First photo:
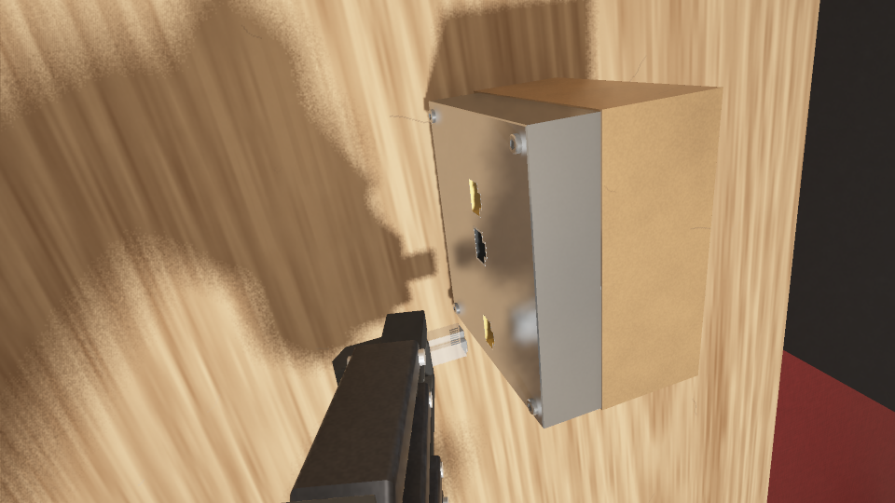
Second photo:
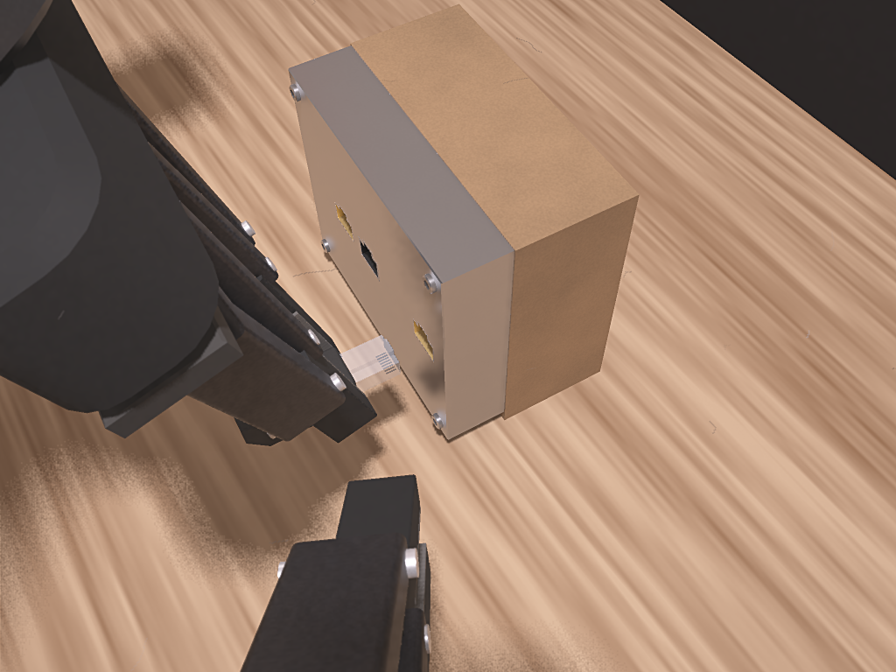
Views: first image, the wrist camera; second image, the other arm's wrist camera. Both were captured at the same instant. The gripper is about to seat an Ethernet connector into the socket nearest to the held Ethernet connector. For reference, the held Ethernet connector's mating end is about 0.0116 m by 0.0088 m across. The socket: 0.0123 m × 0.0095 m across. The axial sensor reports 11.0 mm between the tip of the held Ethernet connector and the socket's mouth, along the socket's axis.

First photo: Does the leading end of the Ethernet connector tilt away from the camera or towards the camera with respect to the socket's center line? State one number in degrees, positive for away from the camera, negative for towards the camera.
0.1
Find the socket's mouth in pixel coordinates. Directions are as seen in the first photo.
(488, 331)
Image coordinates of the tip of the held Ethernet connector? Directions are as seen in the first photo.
(462, 339)
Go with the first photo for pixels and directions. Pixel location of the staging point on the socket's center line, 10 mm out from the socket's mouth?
(464, 338)
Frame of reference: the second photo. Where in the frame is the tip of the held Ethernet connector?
(391, 354)
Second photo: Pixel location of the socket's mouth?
(423, 340)
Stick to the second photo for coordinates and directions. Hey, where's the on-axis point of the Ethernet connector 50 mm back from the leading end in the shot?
(239, 425)
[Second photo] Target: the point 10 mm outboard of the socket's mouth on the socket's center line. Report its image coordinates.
(394, 353)
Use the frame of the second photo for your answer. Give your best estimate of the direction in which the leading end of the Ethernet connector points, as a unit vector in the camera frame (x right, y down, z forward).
[0.87, -0.41, 0.27]
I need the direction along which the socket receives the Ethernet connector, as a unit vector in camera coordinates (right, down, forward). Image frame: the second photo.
[0.87, -0.41, 0.27]
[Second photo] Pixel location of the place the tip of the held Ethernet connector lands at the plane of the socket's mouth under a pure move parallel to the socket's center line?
(423, 339)
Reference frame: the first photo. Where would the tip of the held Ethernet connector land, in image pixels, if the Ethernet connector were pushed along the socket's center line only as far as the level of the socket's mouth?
(488, 331)
